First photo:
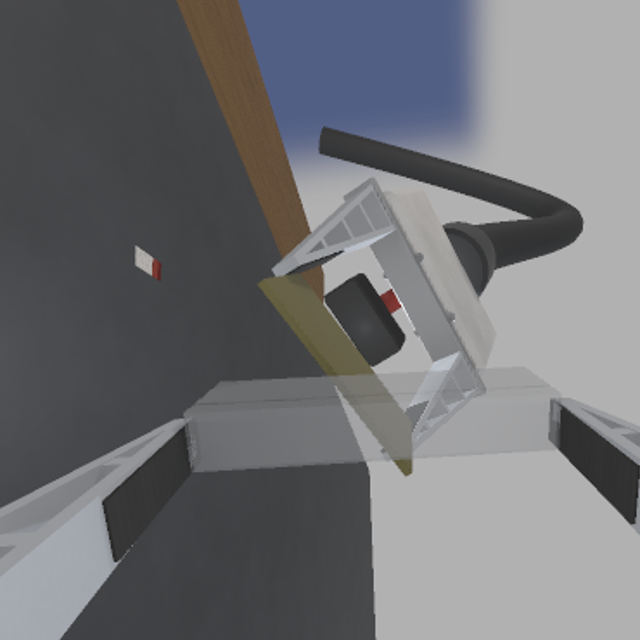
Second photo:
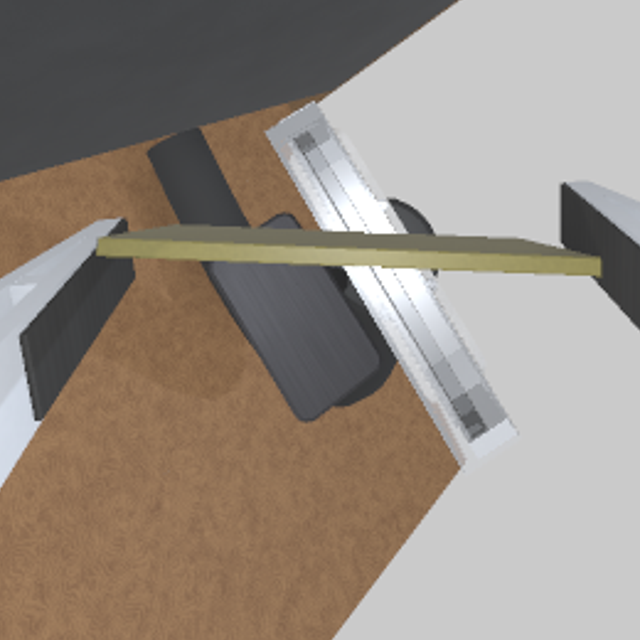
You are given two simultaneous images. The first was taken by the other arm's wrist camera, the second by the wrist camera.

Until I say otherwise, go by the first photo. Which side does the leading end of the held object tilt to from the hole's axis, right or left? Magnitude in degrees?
Left, 5 deg

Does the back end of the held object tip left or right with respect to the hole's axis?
Right

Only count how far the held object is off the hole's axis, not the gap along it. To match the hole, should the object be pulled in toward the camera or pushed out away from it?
Pushed out

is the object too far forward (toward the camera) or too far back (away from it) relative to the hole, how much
too far forward, 0.9 mm

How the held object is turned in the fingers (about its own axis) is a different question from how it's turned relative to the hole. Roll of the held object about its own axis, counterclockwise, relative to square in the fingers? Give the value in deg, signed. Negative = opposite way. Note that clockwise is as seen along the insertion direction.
-7

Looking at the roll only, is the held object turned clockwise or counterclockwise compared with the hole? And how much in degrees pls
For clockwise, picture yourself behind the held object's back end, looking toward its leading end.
Counterclockwise, 56 deg

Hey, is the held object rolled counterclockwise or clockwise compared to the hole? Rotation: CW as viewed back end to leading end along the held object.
Counterclockwise
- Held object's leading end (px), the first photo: [338, 382]
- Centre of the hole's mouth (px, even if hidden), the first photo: [376, 397]
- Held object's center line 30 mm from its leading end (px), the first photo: [352, 357]
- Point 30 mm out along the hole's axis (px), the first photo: [375, 368]
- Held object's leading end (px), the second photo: [347, 237]
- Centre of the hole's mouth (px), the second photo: [385, 276]
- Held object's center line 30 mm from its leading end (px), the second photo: [348, 251]
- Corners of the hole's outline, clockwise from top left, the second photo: [294, 139], [307, 130], [487, 429], [472, 439]
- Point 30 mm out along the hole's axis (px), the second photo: [389, 285]
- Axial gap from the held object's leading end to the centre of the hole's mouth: 7.4 mm
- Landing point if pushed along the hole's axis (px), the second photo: [348, 237]
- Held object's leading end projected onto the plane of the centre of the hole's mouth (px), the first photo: [335, 391]
